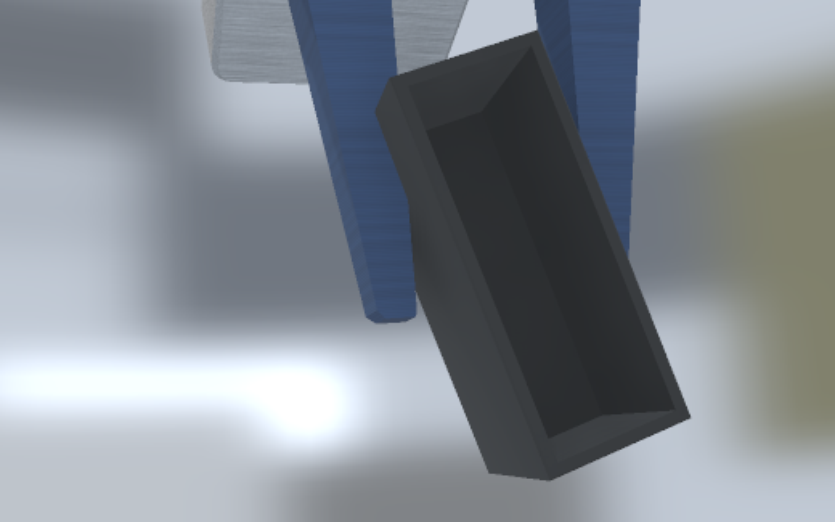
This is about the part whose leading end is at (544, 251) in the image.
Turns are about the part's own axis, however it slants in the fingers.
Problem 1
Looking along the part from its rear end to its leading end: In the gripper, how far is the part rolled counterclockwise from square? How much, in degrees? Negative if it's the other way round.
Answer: -17

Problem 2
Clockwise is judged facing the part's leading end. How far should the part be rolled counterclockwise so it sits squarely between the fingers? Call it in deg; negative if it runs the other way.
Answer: -17

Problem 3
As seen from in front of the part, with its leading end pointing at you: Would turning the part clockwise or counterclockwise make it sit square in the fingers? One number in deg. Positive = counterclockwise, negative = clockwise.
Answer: -17

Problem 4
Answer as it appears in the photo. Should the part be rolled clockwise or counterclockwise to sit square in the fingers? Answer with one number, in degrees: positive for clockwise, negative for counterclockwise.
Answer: 17
